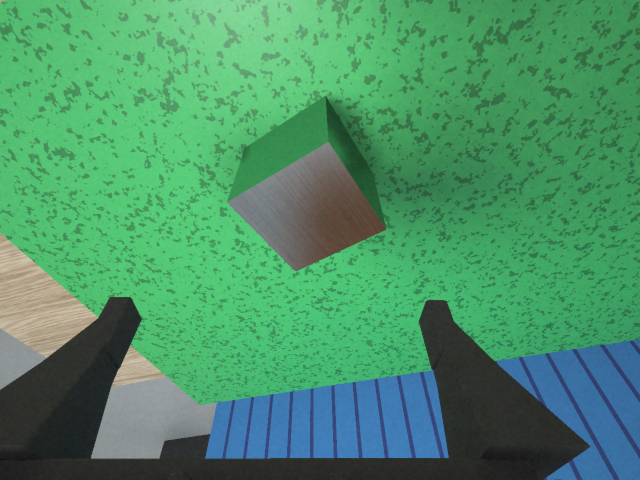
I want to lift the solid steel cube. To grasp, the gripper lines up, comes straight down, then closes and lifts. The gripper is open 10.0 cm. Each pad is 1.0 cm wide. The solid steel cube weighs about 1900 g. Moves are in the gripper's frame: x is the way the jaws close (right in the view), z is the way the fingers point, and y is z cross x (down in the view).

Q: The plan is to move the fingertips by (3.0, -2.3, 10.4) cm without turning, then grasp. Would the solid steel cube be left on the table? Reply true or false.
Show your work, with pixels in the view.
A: Open fingertips: (255, 124) and (441, 128)
Their height above the table: 3.4 cm
Way in: clear.
The fingers overlap it by 2.9 cm from their tips.
They meet a corner or a slope.
That's too steep for friction to hold.
Answer: true

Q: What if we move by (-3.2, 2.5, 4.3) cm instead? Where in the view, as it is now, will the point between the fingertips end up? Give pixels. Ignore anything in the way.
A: (224, 271)

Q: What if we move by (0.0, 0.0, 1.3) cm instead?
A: (283, 281)
